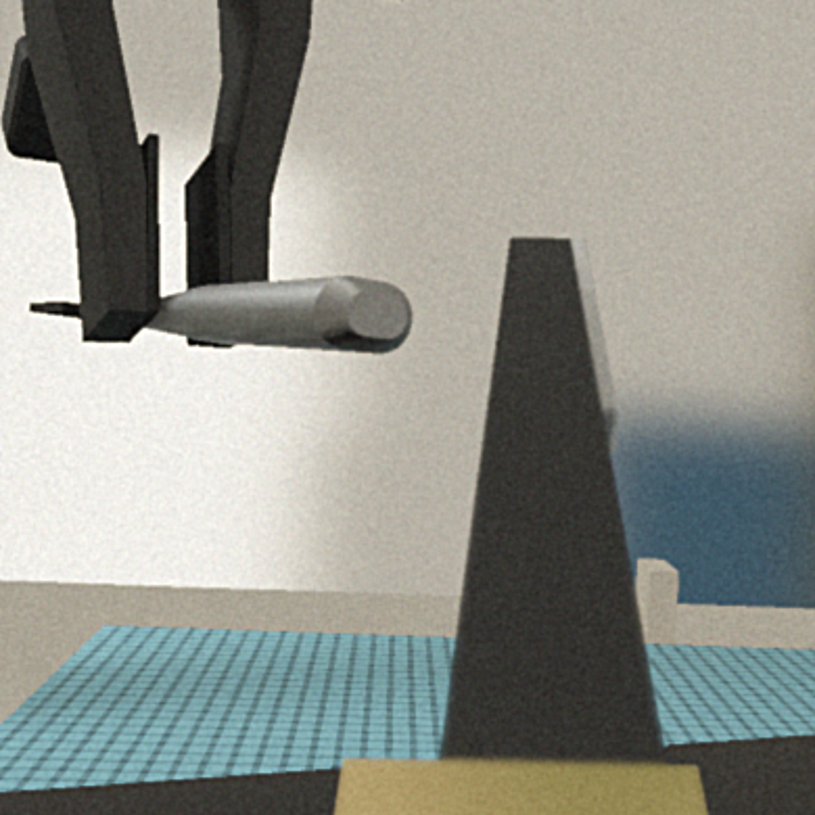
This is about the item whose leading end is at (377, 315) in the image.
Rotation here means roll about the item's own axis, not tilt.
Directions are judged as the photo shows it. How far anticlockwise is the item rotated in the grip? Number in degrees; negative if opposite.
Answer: -5

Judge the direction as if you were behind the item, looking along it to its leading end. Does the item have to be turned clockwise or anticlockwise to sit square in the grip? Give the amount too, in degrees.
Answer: 5° clockwise
